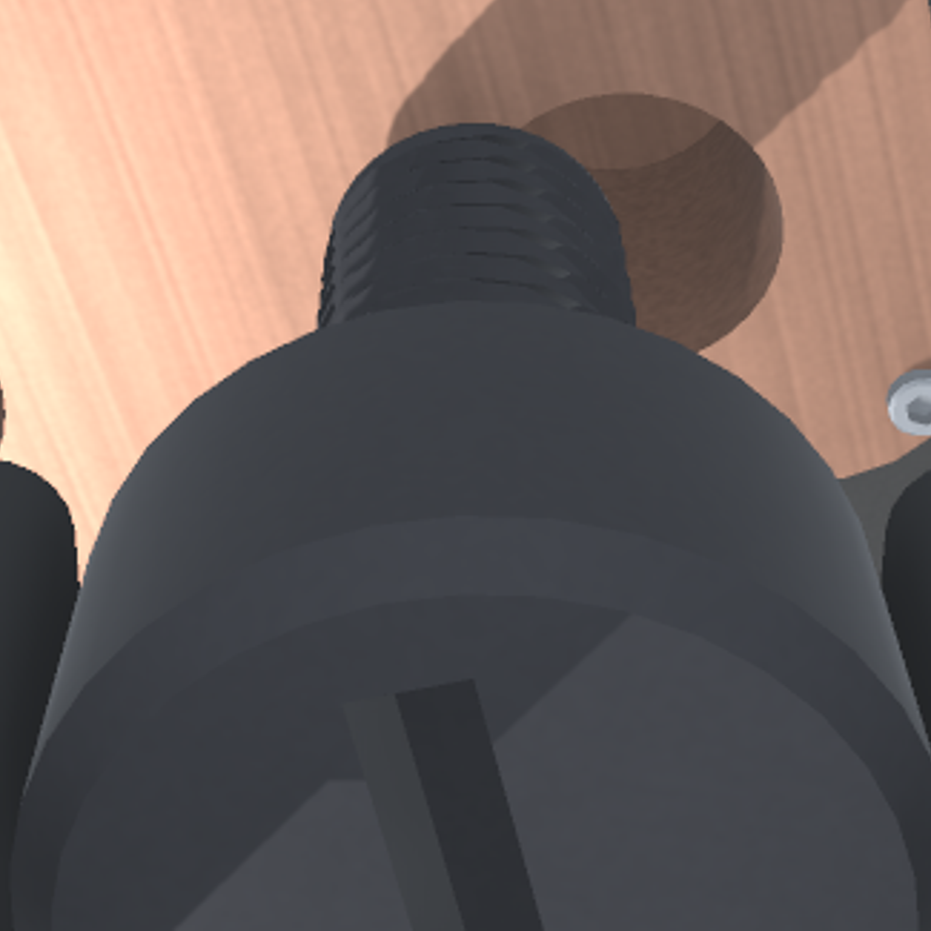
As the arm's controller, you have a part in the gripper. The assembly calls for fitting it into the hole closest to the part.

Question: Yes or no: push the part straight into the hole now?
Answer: No. Tilt the part's rear end 2° left and 4° to the far side, pivoting on its tip. Shift the part 10.0 mm right and 1.0 mm to the far side. Then slide it straight in.
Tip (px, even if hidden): [474, 252]
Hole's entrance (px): [623, 235]
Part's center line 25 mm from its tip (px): [477, 460]
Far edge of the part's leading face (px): [476, 372]
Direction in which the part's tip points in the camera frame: [0.00, -0.39, 0.92]
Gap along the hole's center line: 4.0 mm
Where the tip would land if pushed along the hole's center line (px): [475, 222]
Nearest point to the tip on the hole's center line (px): [625, 266]
